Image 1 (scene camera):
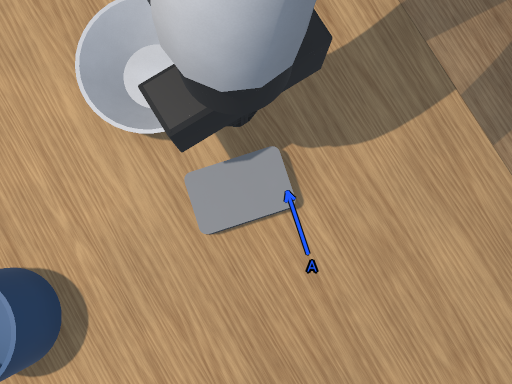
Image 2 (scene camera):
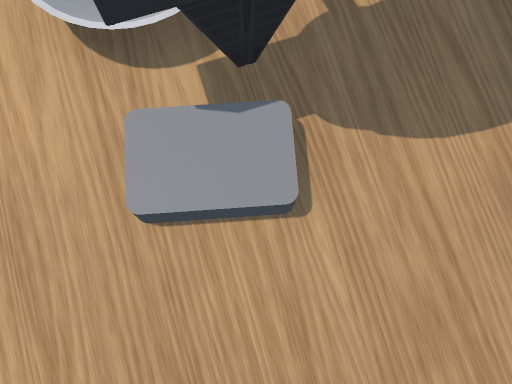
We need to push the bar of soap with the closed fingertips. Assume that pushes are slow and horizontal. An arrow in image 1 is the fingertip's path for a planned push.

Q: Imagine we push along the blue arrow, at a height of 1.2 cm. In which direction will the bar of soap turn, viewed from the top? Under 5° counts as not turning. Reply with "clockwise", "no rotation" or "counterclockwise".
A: counterclockwise

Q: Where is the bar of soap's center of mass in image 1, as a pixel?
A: [240, 191]
